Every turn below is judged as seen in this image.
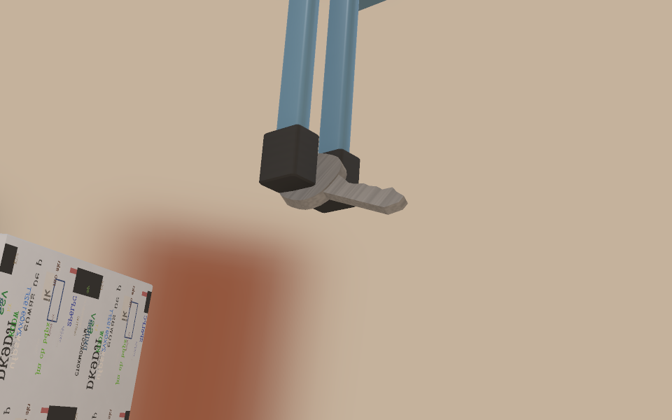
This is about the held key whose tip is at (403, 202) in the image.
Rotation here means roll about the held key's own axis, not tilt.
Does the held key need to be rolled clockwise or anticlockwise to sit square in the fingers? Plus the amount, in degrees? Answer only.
27° anticlockwise
